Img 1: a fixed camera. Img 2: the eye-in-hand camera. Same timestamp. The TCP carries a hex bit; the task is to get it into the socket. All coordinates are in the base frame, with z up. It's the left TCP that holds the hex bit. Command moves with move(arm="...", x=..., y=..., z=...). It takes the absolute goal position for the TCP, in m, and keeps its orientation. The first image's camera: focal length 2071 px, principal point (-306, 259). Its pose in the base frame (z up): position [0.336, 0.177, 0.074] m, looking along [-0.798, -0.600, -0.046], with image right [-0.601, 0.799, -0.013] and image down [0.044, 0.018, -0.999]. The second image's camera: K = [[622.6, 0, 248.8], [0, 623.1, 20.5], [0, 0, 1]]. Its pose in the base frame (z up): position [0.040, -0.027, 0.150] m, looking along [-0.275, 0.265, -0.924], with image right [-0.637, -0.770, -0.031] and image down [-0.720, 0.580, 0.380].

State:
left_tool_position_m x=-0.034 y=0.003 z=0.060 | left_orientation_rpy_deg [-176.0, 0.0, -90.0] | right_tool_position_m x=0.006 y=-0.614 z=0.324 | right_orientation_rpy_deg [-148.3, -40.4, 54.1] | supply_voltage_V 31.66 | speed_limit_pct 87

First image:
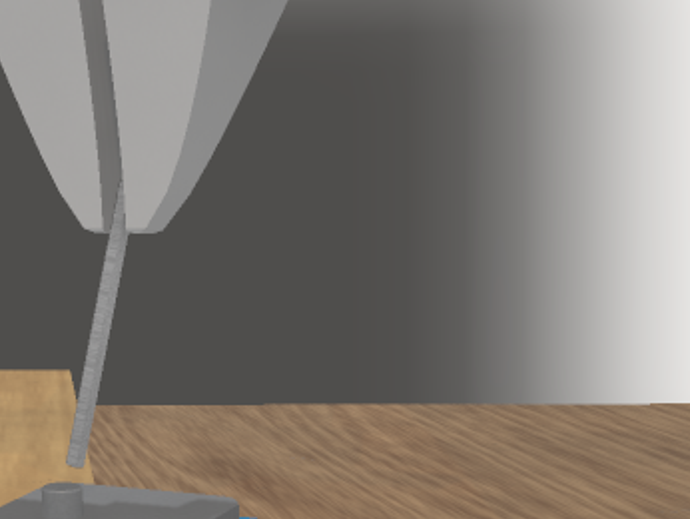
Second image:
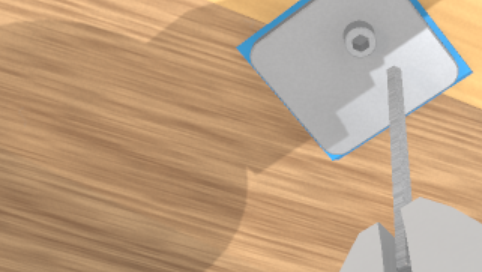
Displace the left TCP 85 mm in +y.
move(arm="left", x=-0.034, y=0.088, z=0.060)
